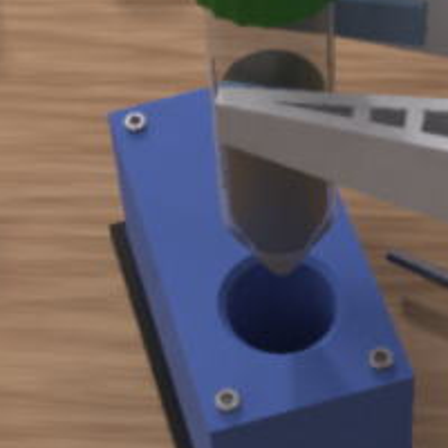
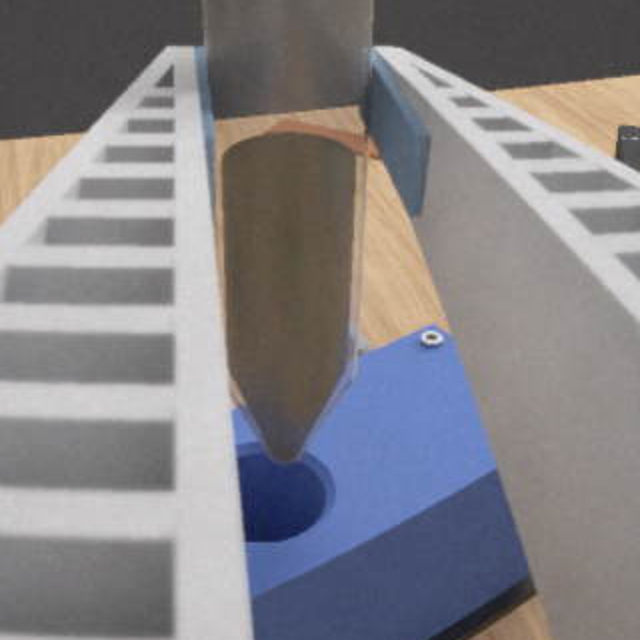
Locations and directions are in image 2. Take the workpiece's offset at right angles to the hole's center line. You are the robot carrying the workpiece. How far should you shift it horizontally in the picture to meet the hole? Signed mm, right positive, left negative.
-4 mm
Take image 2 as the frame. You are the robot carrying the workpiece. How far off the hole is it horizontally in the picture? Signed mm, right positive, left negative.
+4 mm
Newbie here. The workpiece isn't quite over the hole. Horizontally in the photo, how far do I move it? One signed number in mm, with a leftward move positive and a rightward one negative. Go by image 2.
+4 mm
